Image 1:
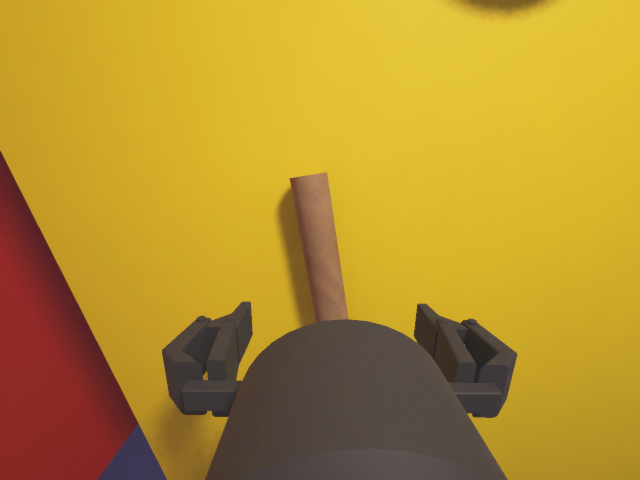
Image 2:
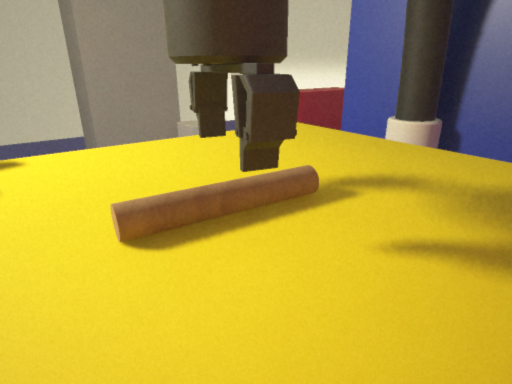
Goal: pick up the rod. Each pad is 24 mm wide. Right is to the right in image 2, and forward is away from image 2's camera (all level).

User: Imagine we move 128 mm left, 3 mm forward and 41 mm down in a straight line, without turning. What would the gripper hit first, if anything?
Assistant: The rod
